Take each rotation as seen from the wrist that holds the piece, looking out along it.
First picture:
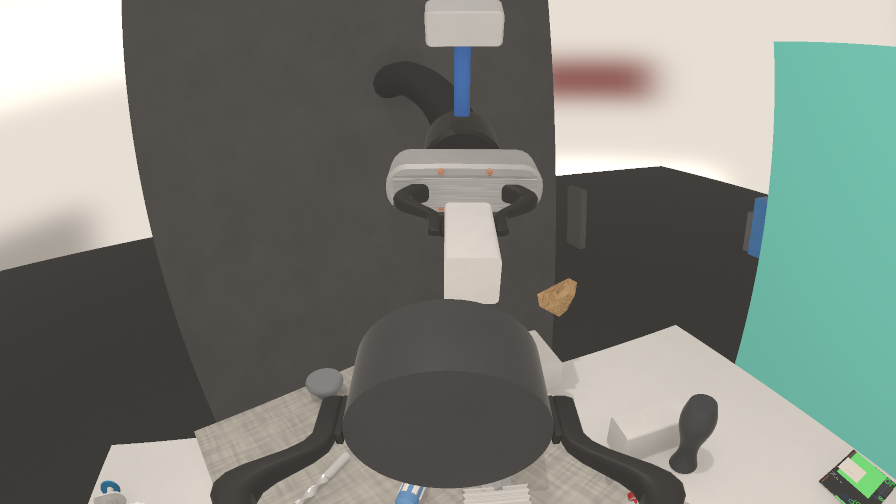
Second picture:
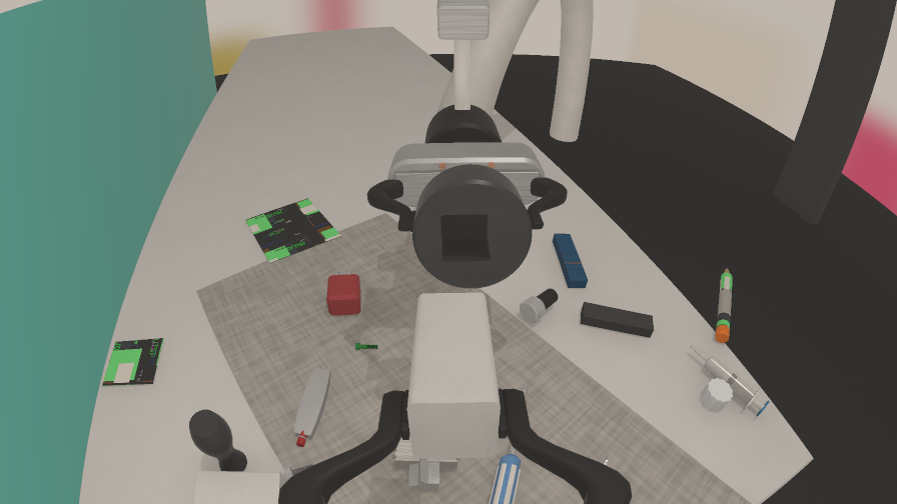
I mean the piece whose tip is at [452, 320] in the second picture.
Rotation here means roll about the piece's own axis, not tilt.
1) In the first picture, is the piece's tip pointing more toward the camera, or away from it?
toward
